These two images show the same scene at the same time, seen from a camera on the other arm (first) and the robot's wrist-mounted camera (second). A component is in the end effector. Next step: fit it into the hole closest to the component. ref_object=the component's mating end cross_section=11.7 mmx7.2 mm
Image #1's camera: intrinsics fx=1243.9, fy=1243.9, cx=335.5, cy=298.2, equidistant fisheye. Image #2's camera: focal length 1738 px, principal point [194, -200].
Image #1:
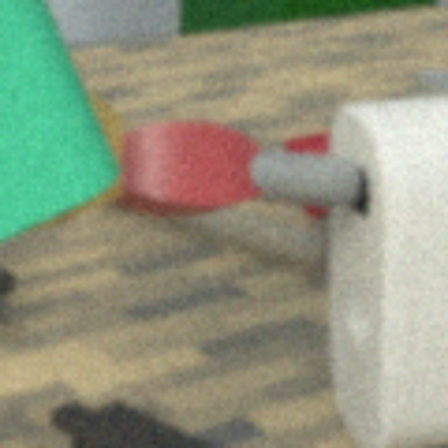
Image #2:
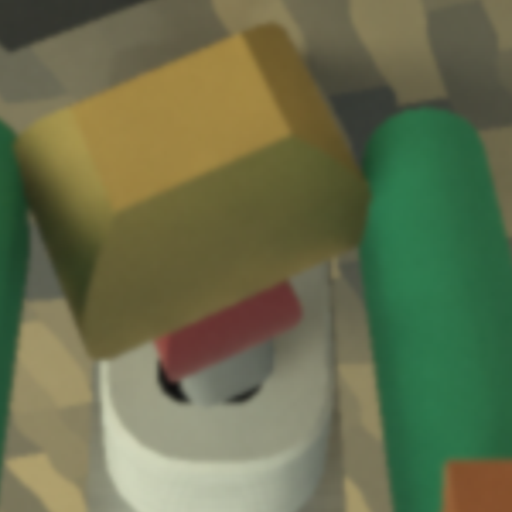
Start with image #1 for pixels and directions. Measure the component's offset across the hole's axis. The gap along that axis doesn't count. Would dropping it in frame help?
Yes

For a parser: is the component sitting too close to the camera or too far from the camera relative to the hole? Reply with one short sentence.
It is too far from the camera.

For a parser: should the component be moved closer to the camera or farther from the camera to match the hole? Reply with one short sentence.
It should be moved closer to the camera.

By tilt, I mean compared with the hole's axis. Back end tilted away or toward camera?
toward

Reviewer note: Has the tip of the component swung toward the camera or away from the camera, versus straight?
The tip has swung 8° away from the camera.

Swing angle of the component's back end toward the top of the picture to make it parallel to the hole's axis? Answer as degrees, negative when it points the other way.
-9

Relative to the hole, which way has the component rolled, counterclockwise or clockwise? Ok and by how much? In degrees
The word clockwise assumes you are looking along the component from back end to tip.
Counterclockwise, 23 degrees

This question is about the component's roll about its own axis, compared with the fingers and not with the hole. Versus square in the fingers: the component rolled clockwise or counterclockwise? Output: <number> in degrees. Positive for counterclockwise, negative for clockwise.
+23
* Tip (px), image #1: [345, 183]
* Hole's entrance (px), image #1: [356, 187]
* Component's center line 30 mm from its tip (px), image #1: [161, 169]
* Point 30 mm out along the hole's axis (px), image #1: [166, 207]
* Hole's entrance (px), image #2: [210, 371]
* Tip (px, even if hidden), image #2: [227, 368]
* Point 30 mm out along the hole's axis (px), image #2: [212, 234]
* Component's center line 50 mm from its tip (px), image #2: [196, 209]
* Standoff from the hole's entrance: 1.2 mm
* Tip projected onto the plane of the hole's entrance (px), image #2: [227, 373]
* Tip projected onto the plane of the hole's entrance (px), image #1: [352, 182]
